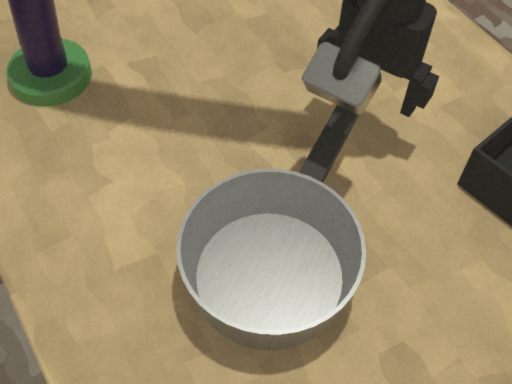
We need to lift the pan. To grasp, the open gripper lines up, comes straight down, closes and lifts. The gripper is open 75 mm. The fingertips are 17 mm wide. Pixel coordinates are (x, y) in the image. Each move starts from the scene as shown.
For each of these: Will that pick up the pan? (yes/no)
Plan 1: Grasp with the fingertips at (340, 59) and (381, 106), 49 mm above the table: no
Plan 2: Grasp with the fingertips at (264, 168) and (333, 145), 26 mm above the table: no
